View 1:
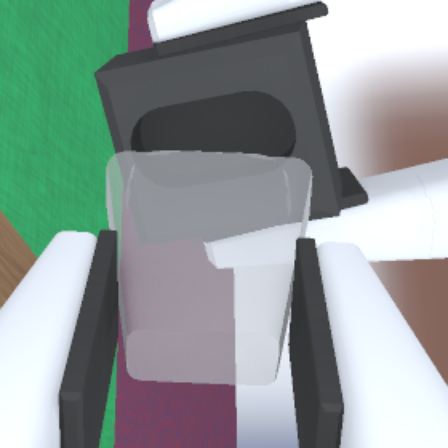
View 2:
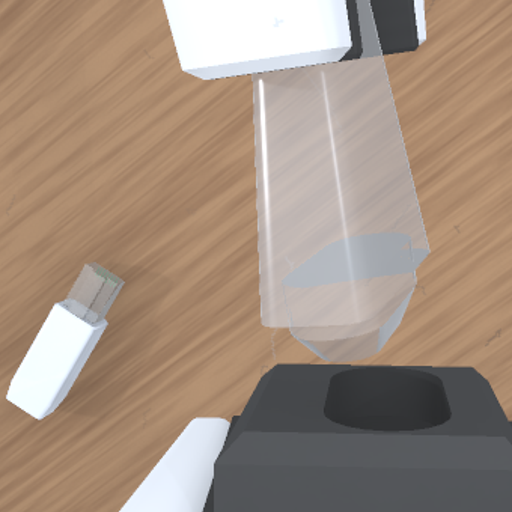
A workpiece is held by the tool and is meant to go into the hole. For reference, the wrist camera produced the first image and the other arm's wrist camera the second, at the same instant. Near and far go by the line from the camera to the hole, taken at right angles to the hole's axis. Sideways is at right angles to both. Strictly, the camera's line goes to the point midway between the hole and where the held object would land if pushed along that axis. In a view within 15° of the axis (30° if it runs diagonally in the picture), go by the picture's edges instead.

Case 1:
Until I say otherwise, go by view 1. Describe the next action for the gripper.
Swing the workpiece's back end 10.9 degrees to the left and 2.1 degrees nearer to the camera, pivoting on its tip. Roll it 16.1 degrees anticlockwise, as seen from its back end. Shift the workpiece 1.9 mm to the left and 2.2 mm nearer to the camera. Then push it straight in.
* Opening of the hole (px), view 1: (211, 140)
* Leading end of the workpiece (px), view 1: (209, 172)
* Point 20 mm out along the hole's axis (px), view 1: (187, 185)
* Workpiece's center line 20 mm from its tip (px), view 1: (206, 241)
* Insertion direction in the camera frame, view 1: [0.19, -0.24, 0.95]
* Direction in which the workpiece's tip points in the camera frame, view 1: [0.03, -0.36, 0.93]
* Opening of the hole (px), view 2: (386, 394)
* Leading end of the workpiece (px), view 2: (362, 337)
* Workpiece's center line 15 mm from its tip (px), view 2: (343, 209)
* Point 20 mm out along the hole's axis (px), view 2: (389, 222)
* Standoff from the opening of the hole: 6.7 mm
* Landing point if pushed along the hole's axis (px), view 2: (361, 394)
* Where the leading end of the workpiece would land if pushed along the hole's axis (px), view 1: (216, 157)
